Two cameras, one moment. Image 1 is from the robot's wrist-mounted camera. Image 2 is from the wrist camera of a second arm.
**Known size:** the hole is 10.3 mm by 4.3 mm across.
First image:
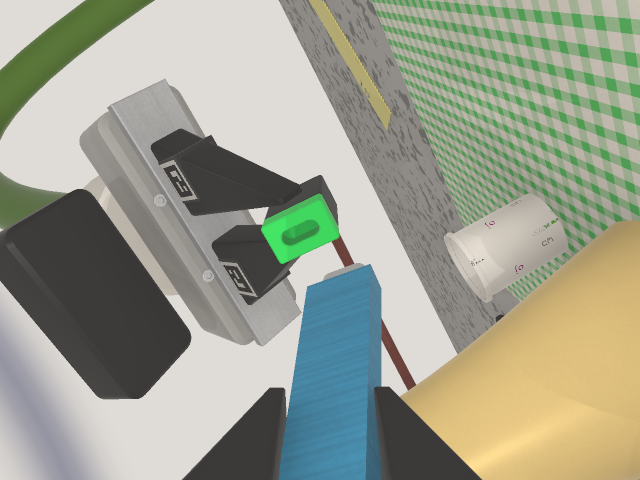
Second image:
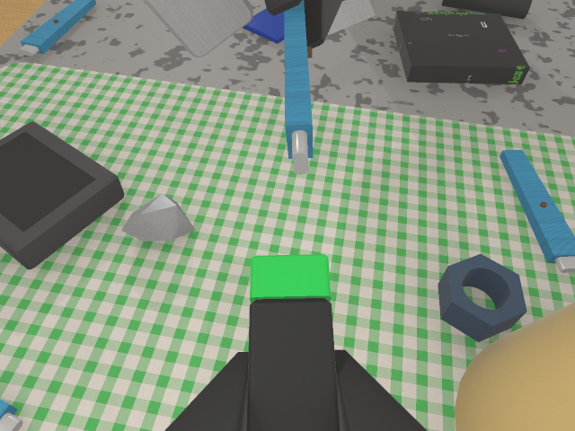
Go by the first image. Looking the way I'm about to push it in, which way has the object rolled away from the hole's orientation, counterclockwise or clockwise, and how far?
Clockwise, 3°.

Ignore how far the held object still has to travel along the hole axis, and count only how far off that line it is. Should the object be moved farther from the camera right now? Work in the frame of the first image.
Yes

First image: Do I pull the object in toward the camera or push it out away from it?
Push it out away from the camera, 2.3 mm.

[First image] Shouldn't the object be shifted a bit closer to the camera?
No

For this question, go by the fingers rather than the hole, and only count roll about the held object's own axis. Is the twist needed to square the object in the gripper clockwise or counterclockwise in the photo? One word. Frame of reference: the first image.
clockwise

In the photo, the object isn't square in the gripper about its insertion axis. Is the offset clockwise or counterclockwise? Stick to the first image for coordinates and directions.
Counterclockwise

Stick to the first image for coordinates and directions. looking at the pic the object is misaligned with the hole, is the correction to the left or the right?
to the left

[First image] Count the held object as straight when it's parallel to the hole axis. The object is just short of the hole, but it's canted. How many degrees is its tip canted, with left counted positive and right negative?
-4°

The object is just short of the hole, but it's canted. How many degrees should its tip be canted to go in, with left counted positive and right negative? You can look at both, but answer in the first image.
+4°

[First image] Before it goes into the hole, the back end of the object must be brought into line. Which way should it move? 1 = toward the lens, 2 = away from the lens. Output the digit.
1
